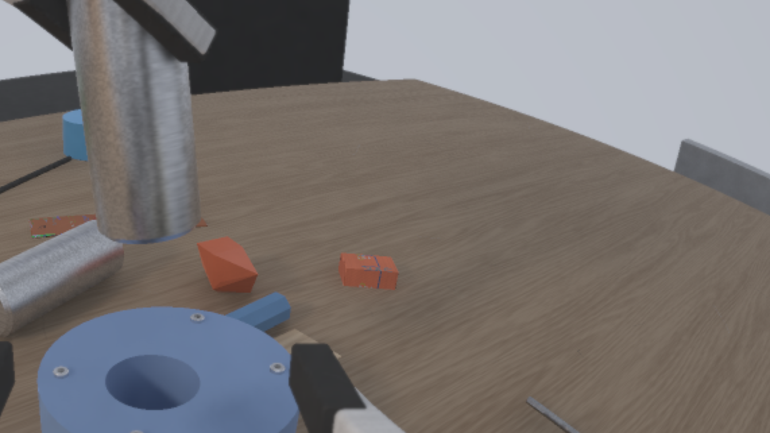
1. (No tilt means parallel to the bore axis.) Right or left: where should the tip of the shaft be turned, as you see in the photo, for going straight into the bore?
left
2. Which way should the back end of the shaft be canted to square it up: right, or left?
It should be canted right.
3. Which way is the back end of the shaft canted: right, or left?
It's canted left.
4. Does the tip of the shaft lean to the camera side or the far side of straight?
It leans to the camera side, by 4°.
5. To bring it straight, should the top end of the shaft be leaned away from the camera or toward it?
Lean it 4 degrees toward the camera.
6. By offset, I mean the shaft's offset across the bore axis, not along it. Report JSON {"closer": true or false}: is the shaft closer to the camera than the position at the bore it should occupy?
{"closer": false}
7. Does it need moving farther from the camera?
No.
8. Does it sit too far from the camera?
Yes.
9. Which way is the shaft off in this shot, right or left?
It's off to the left.
